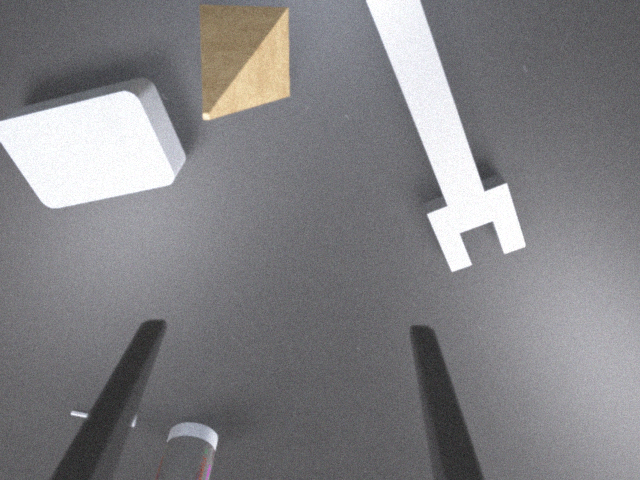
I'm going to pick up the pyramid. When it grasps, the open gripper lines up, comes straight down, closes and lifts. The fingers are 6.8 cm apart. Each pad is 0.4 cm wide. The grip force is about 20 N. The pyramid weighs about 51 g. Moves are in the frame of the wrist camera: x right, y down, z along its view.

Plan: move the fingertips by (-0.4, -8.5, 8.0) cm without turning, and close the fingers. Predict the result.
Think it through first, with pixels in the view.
Open fingertips: (217, 105) and (365, 108)
Their height above the table: 6.9 cm
Way in: a finger hits the pyramid at (207, 112).
Answer: A finger hits the pyramid on the way in.

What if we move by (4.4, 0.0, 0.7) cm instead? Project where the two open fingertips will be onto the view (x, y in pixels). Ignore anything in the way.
(321, 319) and (552, 324)

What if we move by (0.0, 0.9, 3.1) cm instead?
(196, 331) and (392, 336)

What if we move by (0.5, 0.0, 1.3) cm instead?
(197, 316) and (418, 320)
